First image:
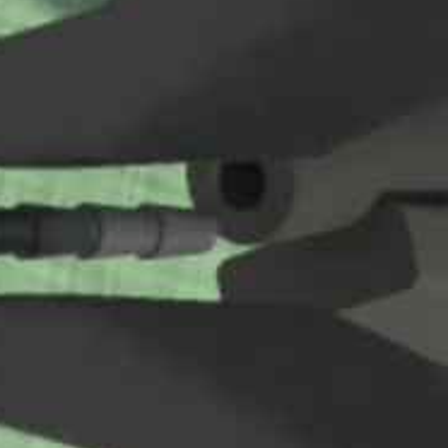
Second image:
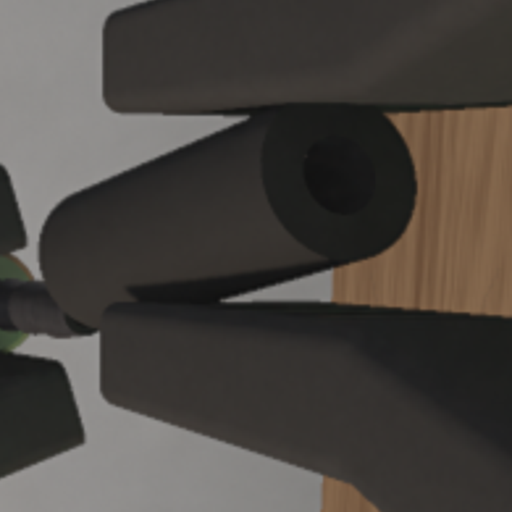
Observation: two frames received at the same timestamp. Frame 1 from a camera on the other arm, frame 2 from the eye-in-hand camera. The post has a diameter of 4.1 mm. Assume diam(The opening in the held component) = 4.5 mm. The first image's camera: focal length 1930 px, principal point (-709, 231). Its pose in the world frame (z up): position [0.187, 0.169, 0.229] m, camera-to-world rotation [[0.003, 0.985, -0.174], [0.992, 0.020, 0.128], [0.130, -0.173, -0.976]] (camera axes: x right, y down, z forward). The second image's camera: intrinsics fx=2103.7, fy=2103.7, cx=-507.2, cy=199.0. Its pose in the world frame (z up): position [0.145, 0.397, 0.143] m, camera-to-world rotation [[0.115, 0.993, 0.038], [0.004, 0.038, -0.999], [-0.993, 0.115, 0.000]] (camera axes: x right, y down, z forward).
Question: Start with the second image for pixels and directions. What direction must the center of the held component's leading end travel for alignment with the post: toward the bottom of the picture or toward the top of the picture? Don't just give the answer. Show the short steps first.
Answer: Leading end at (102, 259), post at (86, 313)
Gap along the axis ≈ 3.7 mm
Pushed straight on, it lands at (81, 258)
Its miss has a component of 53.7 px toward the top of the picture
Scale that way ≈ 14.36 px/mm
Offset = 53.7 / 14.36 = 3.7 mm
Final answer: Down

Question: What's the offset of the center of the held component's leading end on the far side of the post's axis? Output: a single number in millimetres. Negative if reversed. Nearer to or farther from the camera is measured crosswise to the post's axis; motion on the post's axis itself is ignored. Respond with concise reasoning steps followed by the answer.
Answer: The second image: leading end at (102, 259), post at (86, 313)
The first image: leading end at (238, 180), post at (202, 231)
Let g be the gap along the axis, d the offset away from the second image's camera, and s the offset downward in the second image
s ≈ -3.7 mm
In the second image it looks 0.7 mm out along the axis: 0.38 g + 0.93 d + 0.03 s = 0.7
In the first image it looks 2.4 mm out along the axis: 0.77 g - 0.59 d + 0.23 s = 2.4
Solving: g = 3.7 mm, d = -0.6 mm
Final answer: -0.6

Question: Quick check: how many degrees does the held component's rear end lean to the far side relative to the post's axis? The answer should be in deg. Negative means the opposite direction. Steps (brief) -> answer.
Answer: Leading end at (102, 259)
20 mm back along its center line: (271, 199)
If it were straight, that would be at (237, 265)
The difference has a component of 32.8 px to the far side
At about 16.3 px/mm, that's 32.8 / 16.3 = 2.0 mm
Its rear end leans asin(2.0 / 20) = 6° that way, so its leading end points to the near side
Final answer: 6
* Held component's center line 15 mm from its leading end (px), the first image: (380, 152)
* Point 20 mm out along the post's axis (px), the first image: (433, 232)
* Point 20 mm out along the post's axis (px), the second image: (215, 326)
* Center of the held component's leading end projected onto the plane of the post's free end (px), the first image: (194, 180)

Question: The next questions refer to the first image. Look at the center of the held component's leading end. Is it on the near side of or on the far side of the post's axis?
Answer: Far side

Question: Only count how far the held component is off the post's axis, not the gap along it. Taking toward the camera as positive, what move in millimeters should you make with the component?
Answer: 0.8 mm

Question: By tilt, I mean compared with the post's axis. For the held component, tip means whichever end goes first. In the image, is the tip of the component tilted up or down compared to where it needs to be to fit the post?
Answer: down

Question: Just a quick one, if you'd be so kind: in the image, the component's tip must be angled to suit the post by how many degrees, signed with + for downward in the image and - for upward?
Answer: -9°

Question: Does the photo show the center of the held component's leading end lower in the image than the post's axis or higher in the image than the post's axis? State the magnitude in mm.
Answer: Higher, 3.7 mm

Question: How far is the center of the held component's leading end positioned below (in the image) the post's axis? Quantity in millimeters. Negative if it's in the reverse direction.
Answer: -3.7
